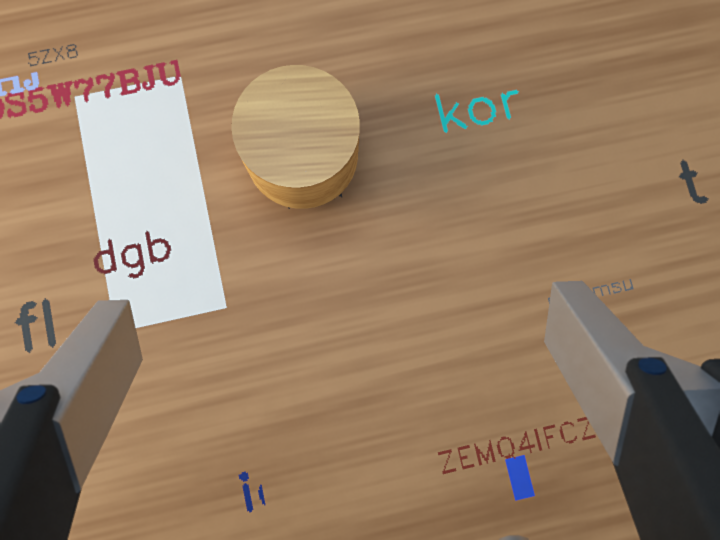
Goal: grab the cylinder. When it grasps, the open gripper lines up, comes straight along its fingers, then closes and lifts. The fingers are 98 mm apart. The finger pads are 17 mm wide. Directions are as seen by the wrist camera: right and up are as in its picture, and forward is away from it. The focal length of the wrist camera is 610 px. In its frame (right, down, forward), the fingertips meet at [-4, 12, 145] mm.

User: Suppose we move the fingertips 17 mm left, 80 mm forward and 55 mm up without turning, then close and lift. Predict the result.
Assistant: It's held firmly, and lifts cleanly.

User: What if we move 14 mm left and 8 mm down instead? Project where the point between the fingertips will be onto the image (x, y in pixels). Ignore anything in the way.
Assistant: [285, 357]

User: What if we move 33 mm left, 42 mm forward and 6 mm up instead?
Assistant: [241, 290]

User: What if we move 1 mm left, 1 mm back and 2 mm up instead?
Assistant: [341, 313]

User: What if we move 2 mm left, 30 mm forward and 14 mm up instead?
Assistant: [340, 265]

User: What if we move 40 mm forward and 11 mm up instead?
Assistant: [347, 275]

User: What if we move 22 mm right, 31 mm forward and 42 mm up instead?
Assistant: [423, 167]

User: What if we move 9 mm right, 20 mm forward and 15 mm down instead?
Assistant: [380, 370]
